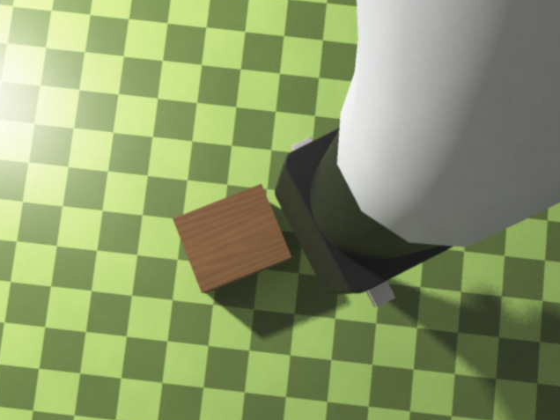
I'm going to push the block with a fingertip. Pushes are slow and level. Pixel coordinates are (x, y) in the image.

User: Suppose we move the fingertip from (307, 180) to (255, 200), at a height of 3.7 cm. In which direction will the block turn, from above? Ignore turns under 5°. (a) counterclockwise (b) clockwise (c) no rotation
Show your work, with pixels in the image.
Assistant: In the image, it goes mostly left.
The center of mass is at (232, 241).
The push's line passes above the center of mass.
Pushing left, above the center of mass, turns it counterclockwise.
Answer: a
